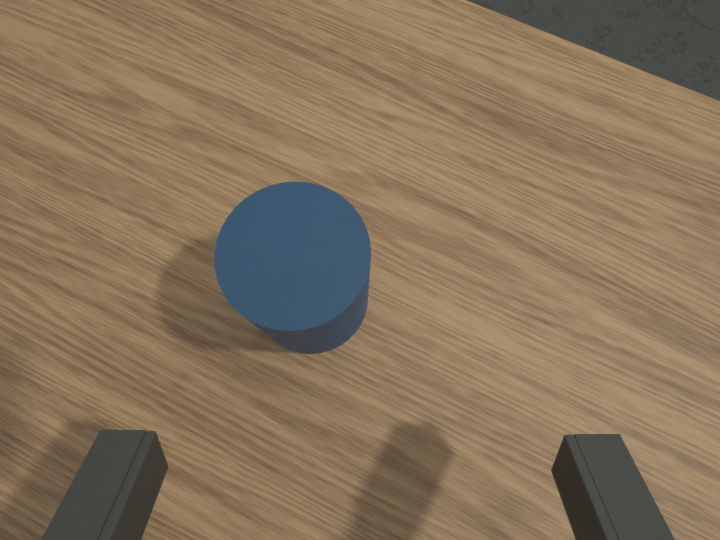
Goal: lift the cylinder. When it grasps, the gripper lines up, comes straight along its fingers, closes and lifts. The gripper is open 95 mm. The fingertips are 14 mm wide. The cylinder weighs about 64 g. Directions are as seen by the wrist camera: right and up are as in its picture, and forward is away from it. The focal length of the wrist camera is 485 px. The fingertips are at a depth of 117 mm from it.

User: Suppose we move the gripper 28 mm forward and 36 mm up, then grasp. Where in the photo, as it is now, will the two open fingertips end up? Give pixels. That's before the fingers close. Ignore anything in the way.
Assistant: (201, 293) and (519, 296)

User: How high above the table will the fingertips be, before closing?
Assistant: 34 mm

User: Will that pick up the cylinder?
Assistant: Yes.

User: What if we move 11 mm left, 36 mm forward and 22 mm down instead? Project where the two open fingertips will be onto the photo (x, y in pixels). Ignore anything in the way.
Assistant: (173, 475) and (474, 478)

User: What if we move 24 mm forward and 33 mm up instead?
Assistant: (197, 305) and (522, 308)
